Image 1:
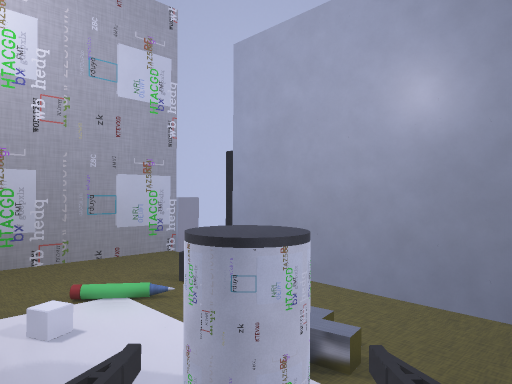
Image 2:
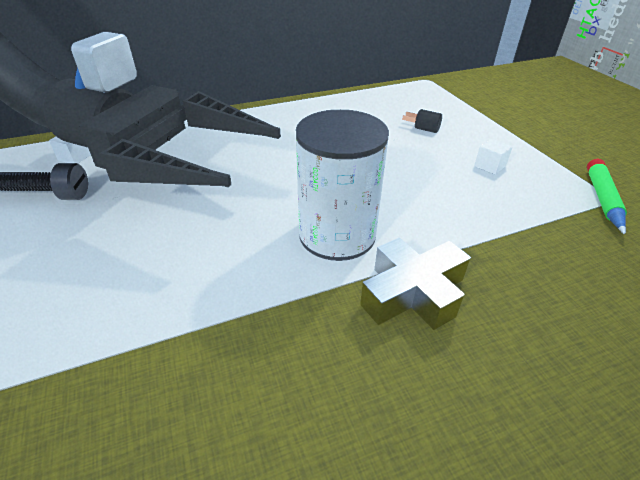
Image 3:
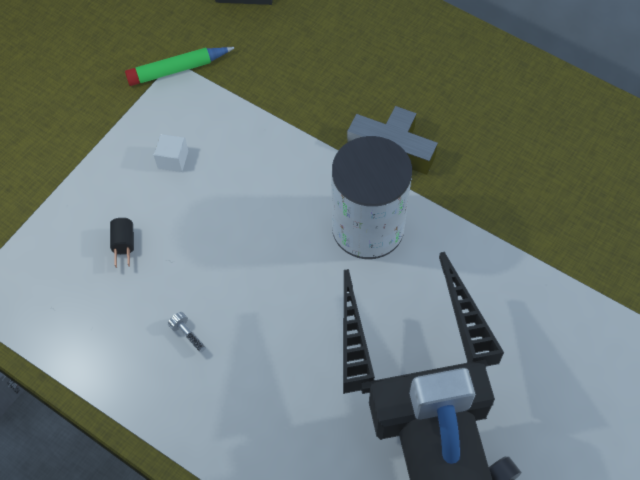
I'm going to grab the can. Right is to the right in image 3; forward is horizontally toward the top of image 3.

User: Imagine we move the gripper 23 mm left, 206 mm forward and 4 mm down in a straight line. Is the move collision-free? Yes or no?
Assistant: No
